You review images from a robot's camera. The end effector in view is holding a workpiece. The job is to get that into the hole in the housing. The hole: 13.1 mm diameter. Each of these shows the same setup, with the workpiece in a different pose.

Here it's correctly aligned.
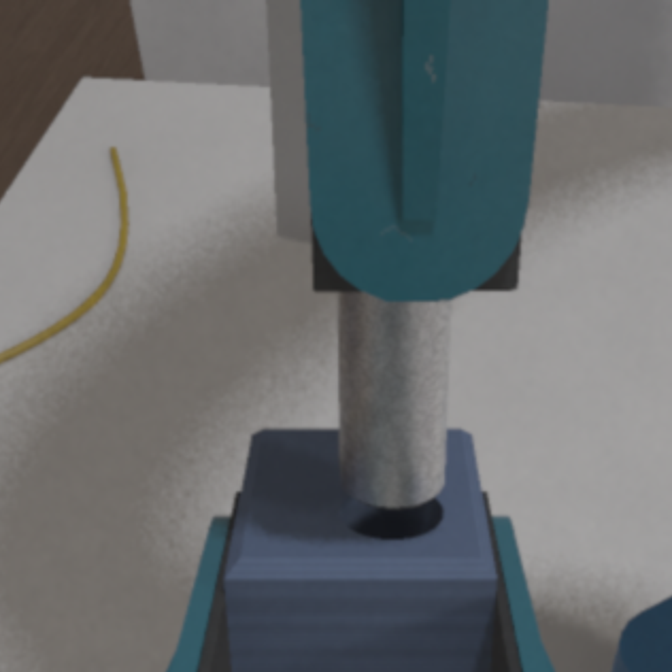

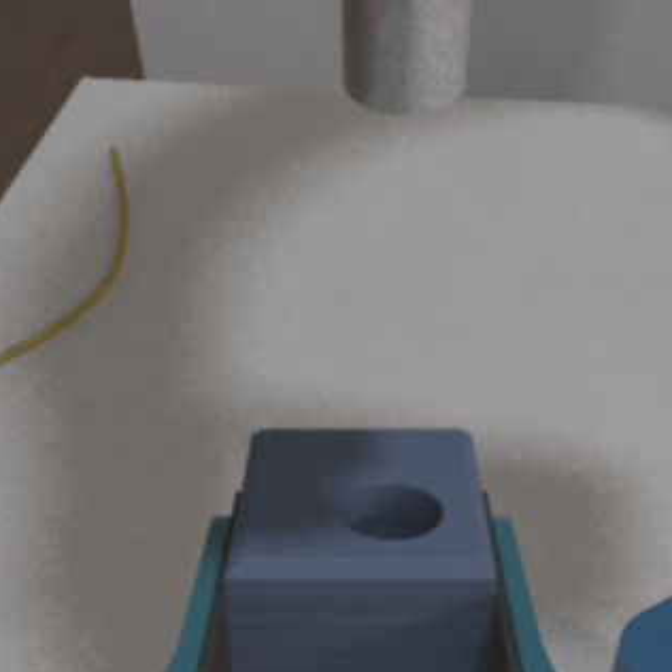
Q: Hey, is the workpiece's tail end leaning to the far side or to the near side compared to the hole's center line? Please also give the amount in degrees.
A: 20.2° to the near side
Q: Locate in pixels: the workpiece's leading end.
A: [403, 88]
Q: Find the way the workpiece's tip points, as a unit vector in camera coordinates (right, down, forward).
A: [0.00, 0.61, 0.79]

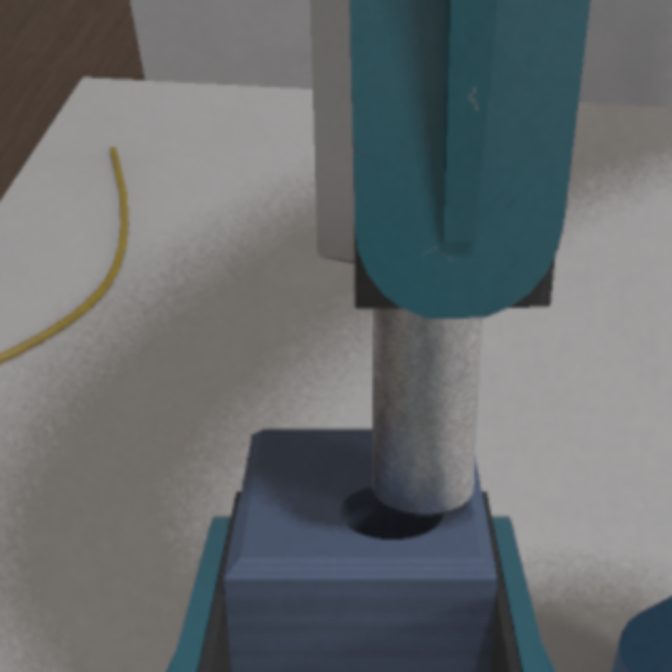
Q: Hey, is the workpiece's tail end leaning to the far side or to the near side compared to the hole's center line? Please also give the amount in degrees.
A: 0.1° to the near side
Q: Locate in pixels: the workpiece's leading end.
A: [422, 492]
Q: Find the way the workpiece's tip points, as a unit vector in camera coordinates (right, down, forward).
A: [0.00, 0.85, 0.53]

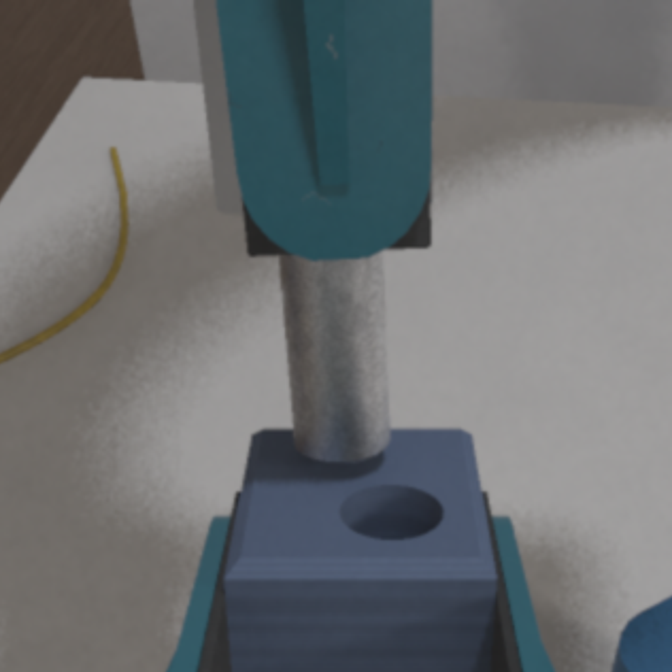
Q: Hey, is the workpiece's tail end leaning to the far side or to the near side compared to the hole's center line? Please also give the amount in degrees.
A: 1.9° to the far side
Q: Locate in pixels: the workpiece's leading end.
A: [342, 445]
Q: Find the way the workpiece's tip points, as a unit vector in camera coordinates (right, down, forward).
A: [0.04, 0.86, 0.50]

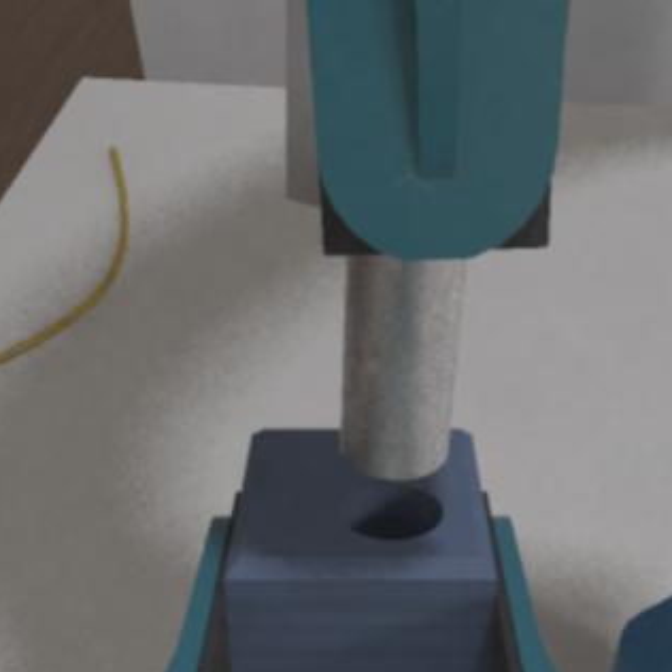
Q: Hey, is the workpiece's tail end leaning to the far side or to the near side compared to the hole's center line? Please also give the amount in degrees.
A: 5.1° to the near side
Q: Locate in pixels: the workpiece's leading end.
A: [393, 454]
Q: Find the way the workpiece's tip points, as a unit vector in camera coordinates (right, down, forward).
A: [-0.04, 0.80, 0.60]

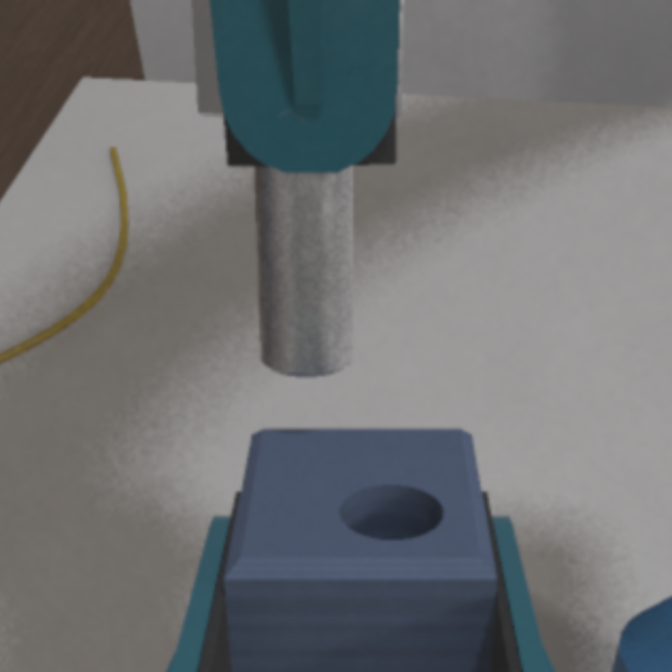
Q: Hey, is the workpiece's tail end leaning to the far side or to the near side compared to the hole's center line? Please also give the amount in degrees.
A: 6.4° to the far side
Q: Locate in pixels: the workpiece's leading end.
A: [307, 364]
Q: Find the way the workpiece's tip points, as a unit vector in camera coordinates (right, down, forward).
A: [-0.01, 0.90, 0.43]

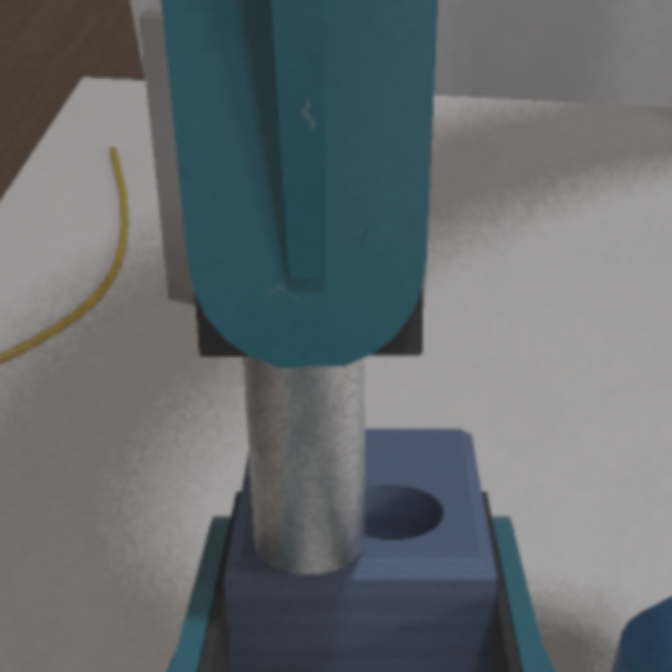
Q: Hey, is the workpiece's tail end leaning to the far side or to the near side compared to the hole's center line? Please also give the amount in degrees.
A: 1.1° to the near side
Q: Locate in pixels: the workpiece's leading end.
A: [310, 547]
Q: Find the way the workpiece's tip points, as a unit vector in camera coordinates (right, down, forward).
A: [0.00, 0.84, 0.55]

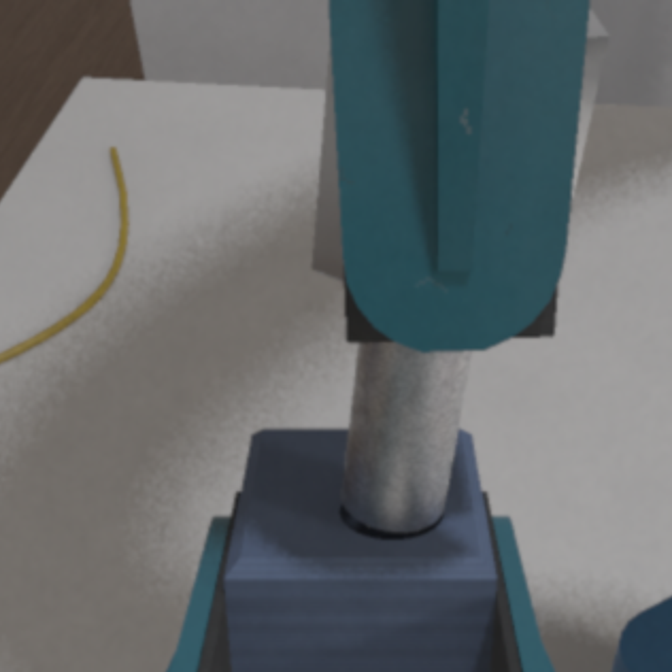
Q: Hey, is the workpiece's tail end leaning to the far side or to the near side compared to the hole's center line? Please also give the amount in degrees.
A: 4.9° to the near side
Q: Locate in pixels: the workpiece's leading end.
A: [391, 505]
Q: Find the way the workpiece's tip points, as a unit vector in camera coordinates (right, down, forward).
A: [-0.11, 0.79, 0.60]
